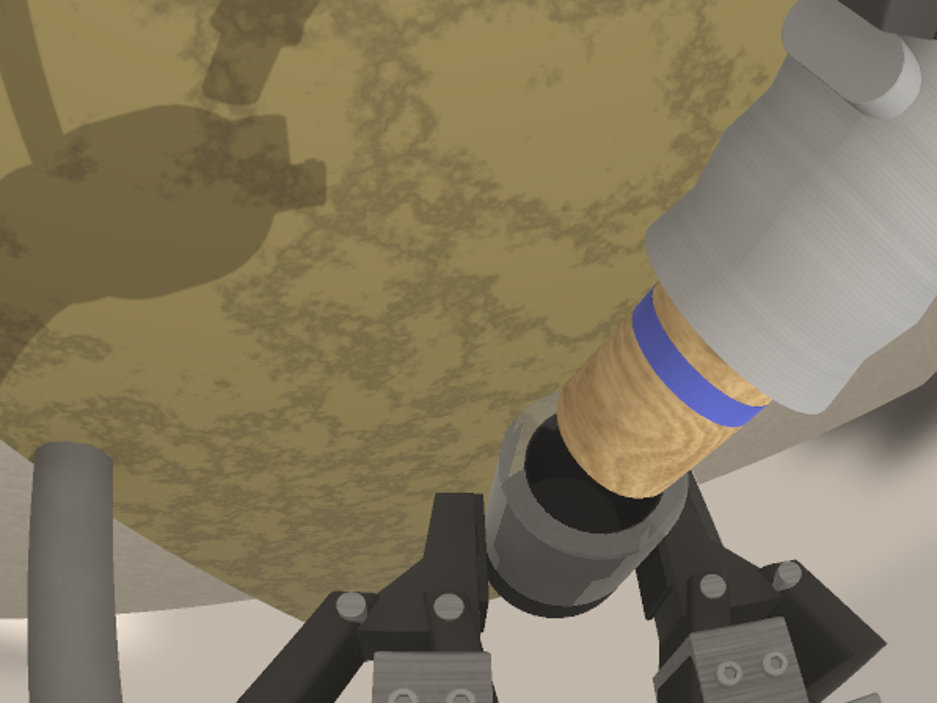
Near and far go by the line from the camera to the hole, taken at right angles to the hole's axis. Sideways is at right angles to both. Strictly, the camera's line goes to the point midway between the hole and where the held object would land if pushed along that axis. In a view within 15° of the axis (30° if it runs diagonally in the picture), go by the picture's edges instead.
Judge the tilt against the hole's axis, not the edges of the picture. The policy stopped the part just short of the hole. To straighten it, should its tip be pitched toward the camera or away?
Its tip should be pitched away from the camera.

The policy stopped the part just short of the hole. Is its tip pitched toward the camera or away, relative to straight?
Its tip is pitched toward the camera.

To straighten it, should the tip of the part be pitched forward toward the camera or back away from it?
The tip should be pitched back away from the camera.

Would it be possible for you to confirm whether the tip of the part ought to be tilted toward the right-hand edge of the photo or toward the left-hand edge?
It ought to be tilted toward the right-hand edge.

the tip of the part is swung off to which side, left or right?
left

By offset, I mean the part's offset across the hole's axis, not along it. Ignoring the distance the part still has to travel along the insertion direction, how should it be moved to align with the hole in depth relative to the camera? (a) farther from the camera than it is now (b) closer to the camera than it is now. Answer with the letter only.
a

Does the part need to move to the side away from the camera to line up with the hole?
Yes
